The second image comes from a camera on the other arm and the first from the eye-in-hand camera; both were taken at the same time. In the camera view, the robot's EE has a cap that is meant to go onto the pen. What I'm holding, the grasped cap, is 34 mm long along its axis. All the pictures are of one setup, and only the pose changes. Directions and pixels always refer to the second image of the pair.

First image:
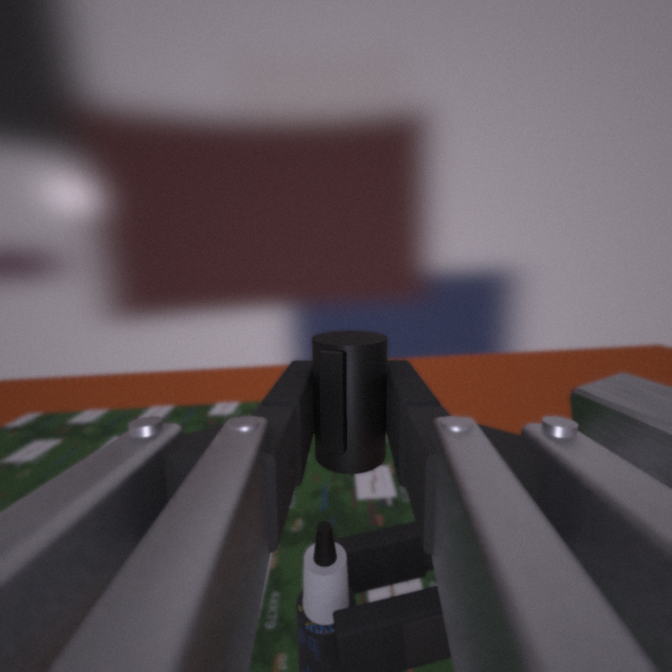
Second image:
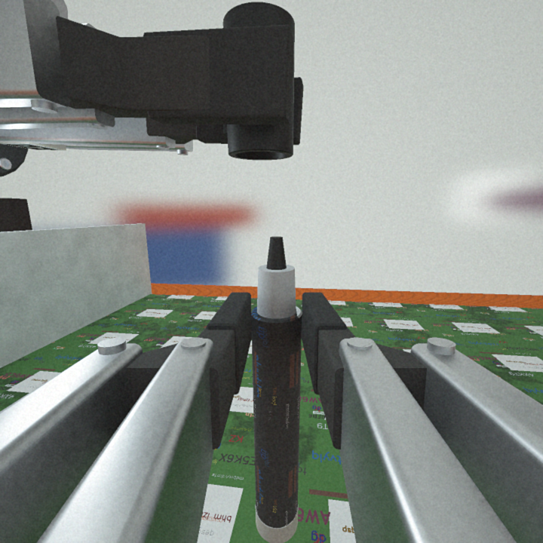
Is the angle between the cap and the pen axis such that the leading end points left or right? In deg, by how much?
0°
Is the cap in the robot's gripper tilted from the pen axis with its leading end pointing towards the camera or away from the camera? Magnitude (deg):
0°

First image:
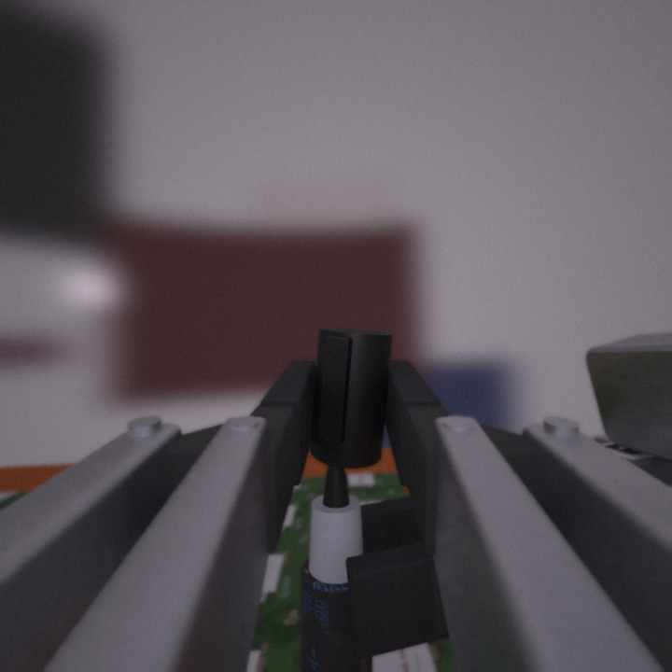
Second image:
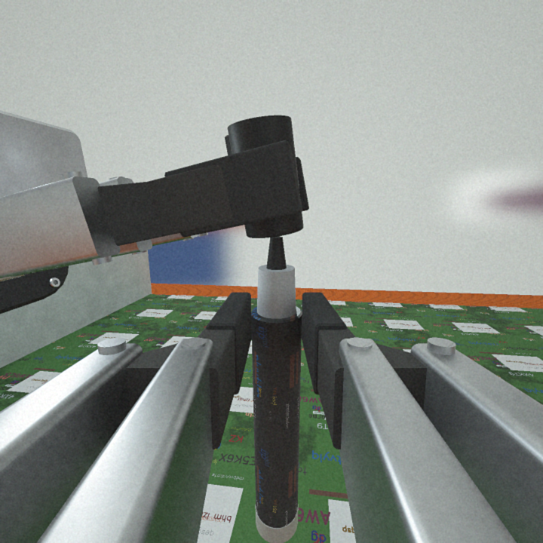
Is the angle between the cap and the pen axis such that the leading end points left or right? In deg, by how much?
right, 8°
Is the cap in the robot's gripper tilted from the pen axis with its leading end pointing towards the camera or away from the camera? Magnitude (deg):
away, 4°
